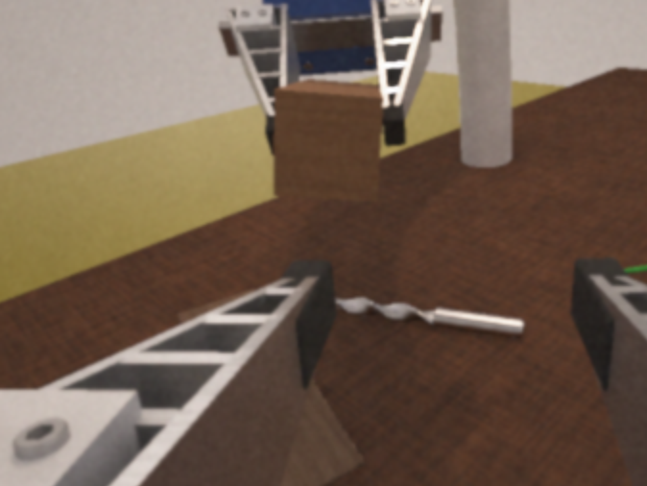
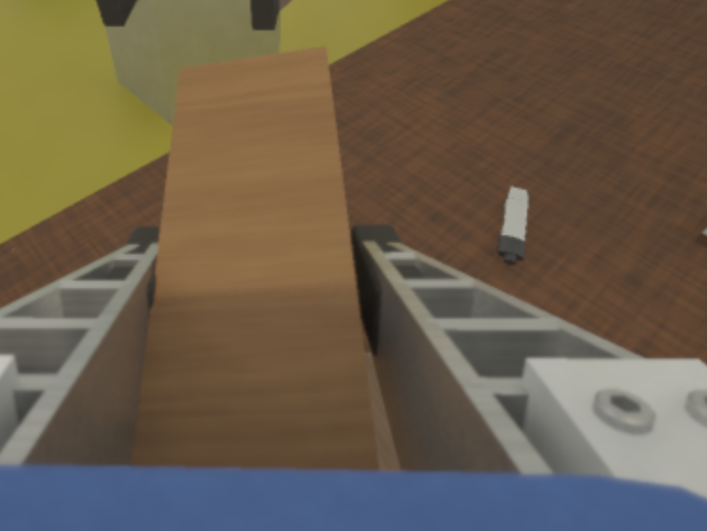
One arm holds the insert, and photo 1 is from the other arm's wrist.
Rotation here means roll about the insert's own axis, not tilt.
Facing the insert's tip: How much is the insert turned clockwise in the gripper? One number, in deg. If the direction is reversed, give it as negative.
+9.0

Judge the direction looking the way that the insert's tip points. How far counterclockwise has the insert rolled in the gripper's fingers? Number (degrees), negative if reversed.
+9.0

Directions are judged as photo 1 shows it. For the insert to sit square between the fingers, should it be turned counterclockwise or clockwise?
Counterclockwise

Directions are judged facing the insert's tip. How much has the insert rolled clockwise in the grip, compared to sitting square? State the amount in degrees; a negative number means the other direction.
+9.0

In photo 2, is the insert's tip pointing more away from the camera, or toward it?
Away
